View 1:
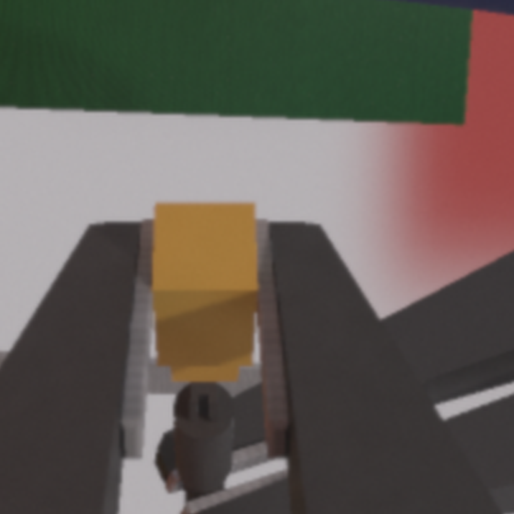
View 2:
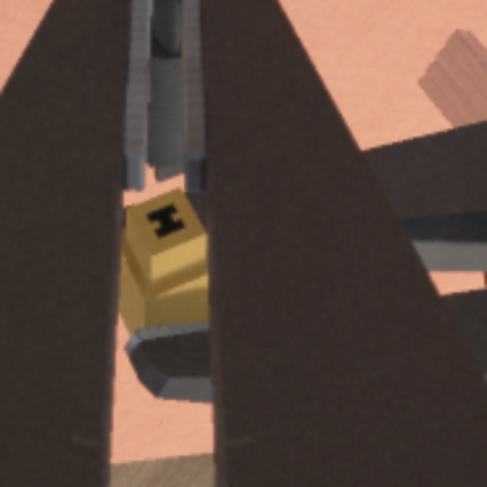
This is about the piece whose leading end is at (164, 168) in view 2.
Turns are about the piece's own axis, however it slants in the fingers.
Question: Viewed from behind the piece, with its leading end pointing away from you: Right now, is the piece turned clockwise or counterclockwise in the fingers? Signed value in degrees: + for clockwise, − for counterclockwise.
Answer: -25

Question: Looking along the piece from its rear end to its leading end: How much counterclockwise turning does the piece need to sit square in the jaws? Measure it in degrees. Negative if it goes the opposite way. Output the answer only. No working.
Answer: -25
